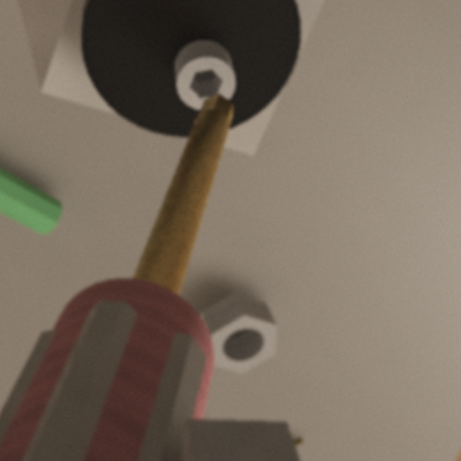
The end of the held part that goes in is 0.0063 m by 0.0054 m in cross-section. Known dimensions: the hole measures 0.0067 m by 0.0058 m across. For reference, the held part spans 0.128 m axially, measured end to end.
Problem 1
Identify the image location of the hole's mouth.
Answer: (206, 84)
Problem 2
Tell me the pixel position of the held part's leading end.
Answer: (218, 108)
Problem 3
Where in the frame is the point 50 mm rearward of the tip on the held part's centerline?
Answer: (180, 216)
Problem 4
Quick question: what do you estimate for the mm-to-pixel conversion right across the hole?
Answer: 5.2
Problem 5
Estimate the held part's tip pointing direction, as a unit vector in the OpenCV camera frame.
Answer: [0.23, -0.34, 0.91]
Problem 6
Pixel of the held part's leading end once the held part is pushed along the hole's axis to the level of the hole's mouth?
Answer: (214, 88)
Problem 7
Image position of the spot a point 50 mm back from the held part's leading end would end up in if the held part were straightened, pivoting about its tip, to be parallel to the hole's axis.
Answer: (247, 259)
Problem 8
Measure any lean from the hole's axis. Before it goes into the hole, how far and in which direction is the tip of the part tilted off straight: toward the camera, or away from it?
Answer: 10° away from the camera
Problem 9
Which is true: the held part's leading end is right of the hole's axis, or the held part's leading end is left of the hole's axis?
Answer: Right
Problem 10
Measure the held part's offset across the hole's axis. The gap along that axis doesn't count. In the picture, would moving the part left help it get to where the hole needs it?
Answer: Yes
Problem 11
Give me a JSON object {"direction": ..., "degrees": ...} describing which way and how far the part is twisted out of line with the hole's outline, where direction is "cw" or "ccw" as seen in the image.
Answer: {"direction": "ccw", "degrees": 17}
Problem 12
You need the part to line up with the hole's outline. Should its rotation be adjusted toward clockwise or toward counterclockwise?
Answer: It should be adjusted toward clockwise.
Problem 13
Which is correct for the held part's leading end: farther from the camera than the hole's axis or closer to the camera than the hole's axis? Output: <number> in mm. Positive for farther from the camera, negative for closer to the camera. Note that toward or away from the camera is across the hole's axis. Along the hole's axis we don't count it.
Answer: 1.3
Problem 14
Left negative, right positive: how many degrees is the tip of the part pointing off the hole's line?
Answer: 10°
